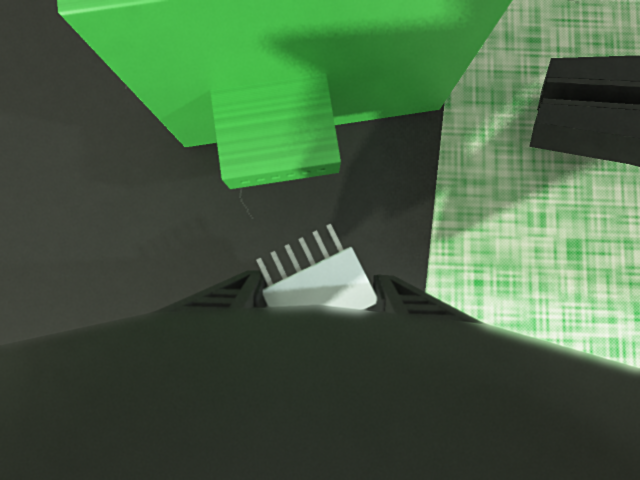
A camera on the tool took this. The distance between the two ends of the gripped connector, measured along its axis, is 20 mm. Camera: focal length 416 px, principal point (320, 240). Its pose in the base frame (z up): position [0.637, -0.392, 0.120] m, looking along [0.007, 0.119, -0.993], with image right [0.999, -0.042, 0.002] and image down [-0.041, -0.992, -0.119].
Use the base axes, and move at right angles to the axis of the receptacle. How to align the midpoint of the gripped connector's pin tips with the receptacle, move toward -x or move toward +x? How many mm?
0 mm

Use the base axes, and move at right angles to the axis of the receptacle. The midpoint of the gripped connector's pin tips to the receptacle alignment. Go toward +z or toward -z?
+z

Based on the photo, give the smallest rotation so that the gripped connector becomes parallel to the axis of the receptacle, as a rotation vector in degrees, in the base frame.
[-2, 0, -17]

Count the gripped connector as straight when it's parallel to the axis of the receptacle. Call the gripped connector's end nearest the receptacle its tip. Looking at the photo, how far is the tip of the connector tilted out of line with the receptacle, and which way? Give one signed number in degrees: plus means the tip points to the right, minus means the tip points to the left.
-17°

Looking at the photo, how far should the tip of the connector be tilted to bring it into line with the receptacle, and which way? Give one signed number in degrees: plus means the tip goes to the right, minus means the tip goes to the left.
17°

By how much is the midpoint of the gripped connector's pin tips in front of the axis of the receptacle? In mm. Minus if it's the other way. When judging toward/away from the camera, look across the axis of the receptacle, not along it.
-2

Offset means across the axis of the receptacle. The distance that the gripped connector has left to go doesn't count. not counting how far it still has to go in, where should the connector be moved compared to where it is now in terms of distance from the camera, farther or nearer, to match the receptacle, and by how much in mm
nearer, 2 mm

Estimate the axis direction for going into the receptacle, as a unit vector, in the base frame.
[-0.11, 0.99, 0.00]
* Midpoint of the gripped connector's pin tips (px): (293, 241)
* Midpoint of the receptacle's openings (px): (283, 176)
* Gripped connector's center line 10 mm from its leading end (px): (313, 281)
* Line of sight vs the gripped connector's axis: 84 deg
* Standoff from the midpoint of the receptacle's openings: 15 mm
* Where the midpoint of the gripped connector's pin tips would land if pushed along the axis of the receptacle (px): (284, 177)
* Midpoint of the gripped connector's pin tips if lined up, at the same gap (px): (292, 241)
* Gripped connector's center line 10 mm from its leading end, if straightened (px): (300, 285)
